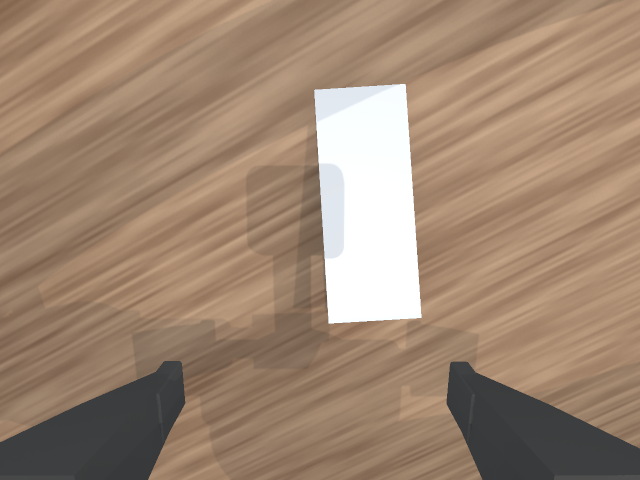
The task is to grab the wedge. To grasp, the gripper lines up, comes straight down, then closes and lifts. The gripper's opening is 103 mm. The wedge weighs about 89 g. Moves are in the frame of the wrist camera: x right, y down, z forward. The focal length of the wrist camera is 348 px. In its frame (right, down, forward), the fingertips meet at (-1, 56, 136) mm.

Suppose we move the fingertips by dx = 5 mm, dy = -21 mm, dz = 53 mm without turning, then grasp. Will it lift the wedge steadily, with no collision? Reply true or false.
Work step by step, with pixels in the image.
Open fingertips: (232, 304) and (421, 305)
Their height above the table: 21 mm
Way in: clear.
The fingers overlap it by 9 mm from their tips.
Width at the pads: 48 mm
Once gripped, the pads press on it head-on.
Weight: about 89 g
Center of mass: (366, 231), 39 mm horizontally from the middle of where it's gripped
The pads can hold that.
Answer: true

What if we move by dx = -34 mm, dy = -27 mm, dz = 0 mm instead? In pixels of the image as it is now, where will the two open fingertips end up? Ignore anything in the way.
(96, 314) and (360, 315)

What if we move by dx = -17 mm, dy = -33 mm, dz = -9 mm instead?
(129, 302) and (411, 303)

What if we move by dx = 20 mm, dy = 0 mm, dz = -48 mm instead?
(191, 460) and (596, 460)

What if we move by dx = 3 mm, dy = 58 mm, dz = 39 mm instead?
(219, 467) and (425, 467)
